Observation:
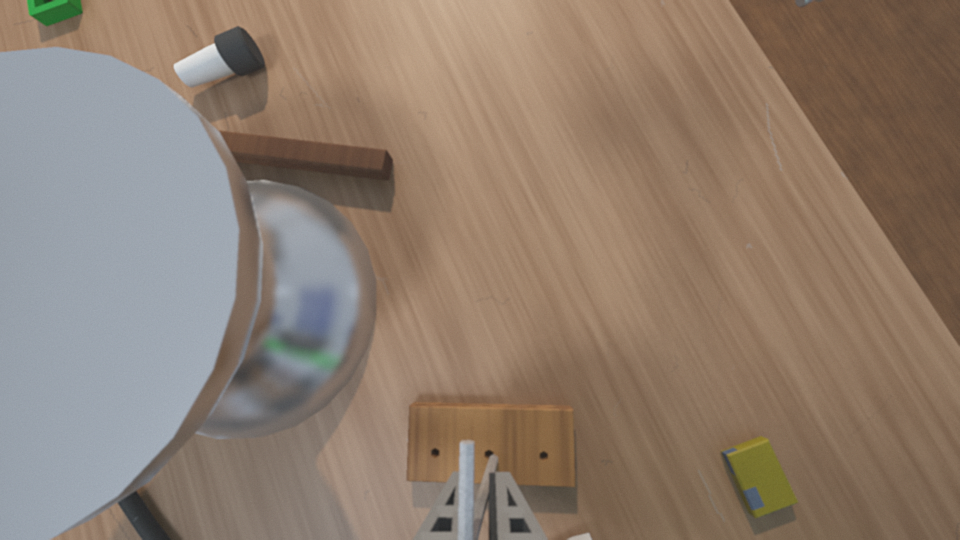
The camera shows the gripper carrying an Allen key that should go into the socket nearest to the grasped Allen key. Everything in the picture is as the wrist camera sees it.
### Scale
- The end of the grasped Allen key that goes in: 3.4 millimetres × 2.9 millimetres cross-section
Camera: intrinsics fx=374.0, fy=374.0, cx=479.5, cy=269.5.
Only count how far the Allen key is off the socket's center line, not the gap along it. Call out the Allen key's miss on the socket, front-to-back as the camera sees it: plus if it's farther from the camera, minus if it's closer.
+0.8 mm
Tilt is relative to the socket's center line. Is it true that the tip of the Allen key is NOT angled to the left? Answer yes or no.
yes
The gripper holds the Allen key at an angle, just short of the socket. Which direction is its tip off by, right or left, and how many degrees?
Right, 4 degrees
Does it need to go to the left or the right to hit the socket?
left
